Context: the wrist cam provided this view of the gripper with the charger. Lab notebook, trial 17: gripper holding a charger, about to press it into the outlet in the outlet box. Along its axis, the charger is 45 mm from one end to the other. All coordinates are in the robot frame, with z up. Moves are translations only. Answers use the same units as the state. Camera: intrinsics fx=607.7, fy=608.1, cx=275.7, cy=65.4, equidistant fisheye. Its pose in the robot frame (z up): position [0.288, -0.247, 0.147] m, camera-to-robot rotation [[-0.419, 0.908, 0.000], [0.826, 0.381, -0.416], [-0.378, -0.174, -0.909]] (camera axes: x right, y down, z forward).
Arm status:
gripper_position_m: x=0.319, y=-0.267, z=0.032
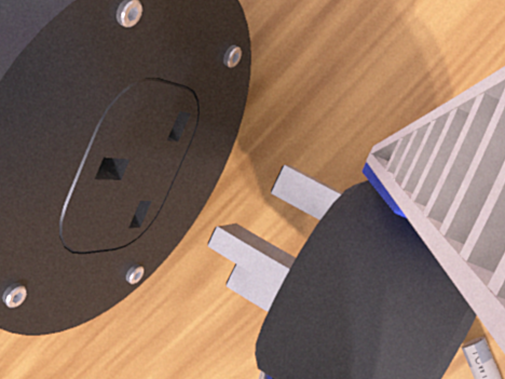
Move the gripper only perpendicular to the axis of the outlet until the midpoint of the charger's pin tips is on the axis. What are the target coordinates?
x=0.320, y=-0.267, z=0.033
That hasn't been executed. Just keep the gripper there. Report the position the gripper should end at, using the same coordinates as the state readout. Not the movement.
x=0.319, y=-0.267, z=0.032
